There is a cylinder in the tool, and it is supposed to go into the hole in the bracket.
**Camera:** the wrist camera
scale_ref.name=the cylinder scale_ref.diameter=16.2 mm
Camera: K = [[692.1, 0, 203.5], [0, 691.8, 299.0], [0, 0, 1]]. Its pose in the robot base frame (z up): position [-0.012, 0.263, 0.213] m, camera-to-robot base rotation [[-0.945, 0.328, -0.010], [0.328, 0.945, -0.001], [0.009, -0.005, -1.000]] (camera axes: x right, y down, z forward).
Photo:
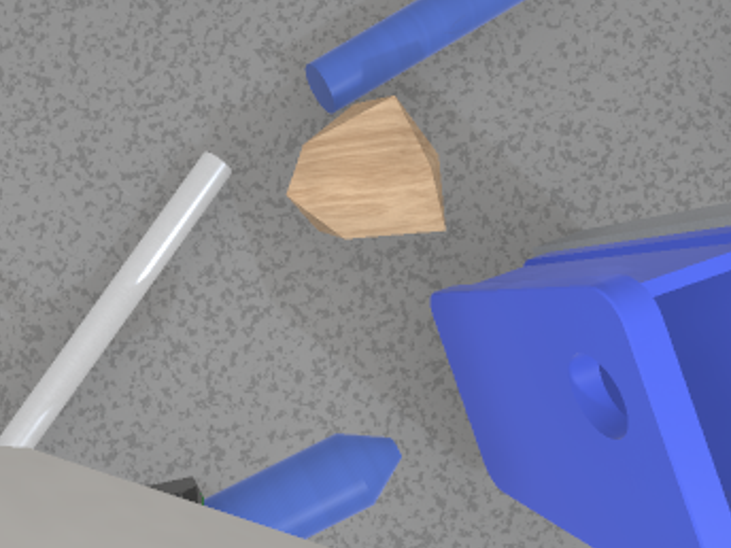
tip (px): (395, 447)
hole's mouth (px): (596, 396)
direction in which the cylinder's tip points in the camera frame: [0.89, -0.45, 0.00]
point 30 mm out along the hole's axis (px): (449, 447)

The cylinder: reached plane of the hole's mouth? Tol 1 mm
no
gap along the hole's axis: 37 mm
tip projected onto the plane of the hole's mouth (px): (562, 389)
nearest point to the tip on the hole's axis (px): (414, 460)

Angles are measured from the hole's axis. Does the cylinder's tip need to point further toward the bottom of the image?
Yes

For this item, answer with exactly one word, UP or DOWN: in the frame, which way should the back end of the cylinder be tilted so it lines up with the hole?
UP

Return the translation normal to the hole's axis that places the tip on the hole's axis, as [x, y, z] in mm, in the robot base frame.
[0.0, -0.3, 12.5]

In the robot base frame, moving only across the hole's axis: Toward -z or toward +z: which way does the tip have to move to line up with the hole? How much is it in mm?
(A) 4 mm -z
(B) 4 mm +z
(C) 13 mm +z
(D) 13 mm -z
C

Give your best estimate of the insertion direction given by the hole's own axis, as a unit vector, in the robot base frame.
[-1.00, 0.00, 0.00]

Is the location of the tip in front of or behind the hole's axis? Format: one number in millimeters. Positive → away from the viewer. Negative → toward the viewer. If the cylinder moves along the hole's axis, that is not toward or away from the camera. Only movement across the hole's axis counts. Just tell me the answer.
12

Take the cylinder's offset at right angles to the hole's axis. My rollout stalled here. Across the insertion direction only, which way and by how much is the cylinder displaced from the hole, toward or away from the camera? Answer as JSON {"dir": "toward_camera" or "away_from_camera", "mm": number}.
{"dir": "away_from_camera", "mm": 12}
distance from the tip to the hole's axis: 13 mm
